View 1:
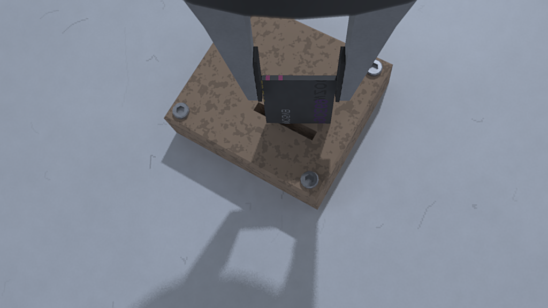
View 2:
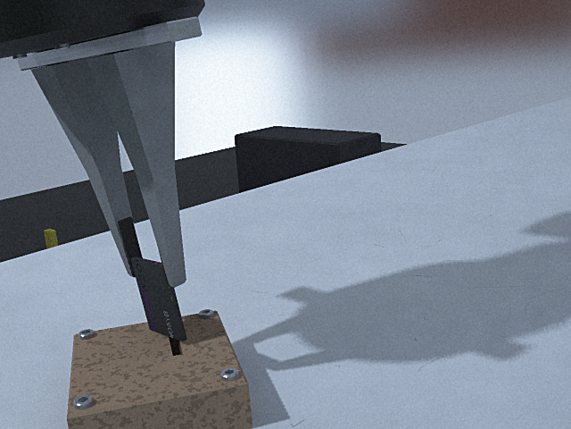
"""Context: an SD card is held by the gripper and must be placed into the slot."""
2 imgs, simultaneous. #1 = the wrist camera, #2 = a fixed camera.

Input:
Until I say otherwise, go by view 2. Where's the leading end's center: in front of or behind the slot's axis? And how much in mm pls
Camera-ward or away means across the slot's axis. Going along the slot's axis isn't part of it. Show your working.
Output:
View 2: leading end at [168, 334], slot at [174, 341]
View 1: leading end at [298, 121], slot at [284, 120]
Let g be the gap along the axis, d the offset away from view 2's camera, and s the offset to the right in view 2
s ≈ -2.2 mm
In view 2 it looks 3.0 mm out along the axis: 0.91 g + 0.41 d = 3.0
In view 1 it looks -1.4 mm out along the axis: 0.36 g - 0.68 d - 0.64 s = -1.4
Solving: g = 1.2 mm, d = 4.7 mm
Answer: Behind, 4.7 mm
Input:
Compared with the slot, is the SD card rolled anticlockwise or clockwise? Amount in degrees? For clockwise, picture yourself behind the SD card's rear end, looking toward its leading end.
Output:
Anticlockwise, 29°
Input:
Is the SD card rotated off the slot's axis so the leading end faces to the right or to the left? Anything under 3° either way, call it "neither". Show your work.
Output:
Leading end at [168, 334]
30 mm back along its center line: [149, 265]
If it were straight, that would be at [159, 264]
The difference has a component of 9.3 px to the left
At about 2.61 px/mm, that's 9.3 / 2.61 = 3.6 mm
Its rear end leans asin(3.6 / 30) = 7° that way, so its leading end points to the right
Answer: Right
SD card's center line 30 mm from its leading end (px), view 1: [298, 80]
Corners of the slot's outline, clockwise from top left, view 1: [258, 101], [317, 131], [312, 140], [253, 110]
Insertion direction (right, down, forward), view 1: [0.11, 0.28, 0.95]
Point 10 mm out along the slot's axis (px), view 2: [171, 317]
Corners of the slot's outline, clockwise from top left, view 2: [166, 329], [176, 327], [183, 354], [172, 356]
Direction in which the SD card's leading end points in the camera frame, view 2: [0.19, 0.94, 0.27]
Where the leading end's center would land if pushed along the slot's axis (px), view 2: [168, 337]
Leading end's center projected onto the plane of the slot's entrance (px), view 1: [298, 122]
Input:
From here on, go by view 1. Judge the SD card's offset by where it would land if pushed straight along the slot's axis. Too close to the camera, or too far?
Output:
Too close.
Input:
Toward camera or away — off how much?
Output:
1.8 mm toward the camera.
